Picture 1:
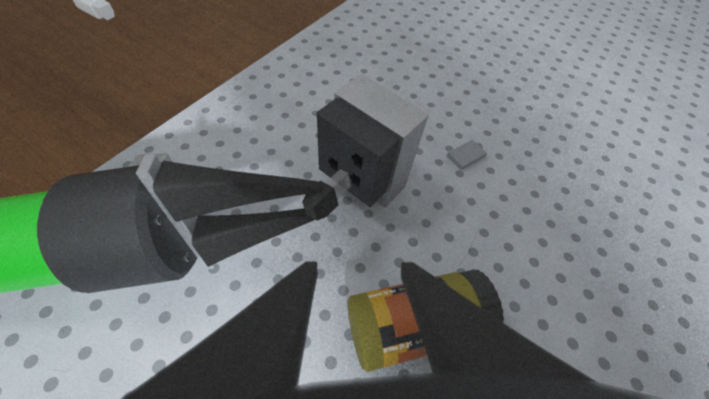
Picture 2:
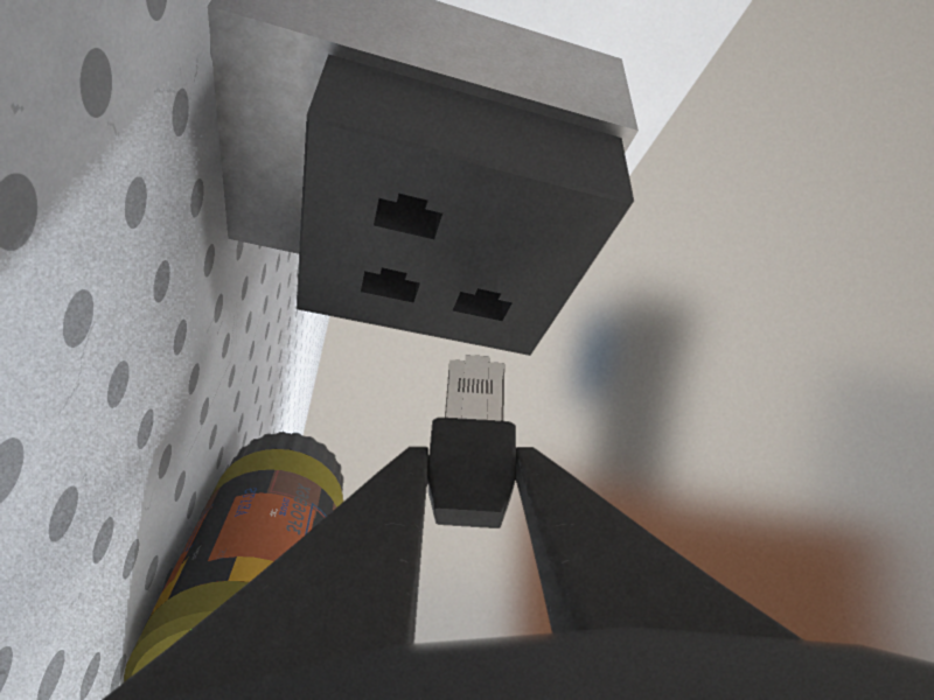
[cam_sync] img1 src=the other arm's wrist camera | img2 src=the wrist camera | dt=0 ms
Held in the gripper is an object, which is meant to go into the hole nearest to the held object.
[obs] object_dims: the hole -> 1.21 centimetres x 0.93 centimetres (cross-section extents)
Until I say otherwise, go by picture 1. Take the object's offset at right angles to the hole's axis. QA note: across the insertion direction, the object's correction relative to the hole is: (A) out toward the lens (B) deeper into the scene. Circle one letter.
B

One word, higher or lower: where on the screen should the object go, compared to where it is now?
higher

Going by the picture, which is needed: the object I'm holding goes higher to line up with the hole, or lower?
higher

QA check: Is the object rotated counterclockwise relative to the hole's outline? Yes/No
Yes
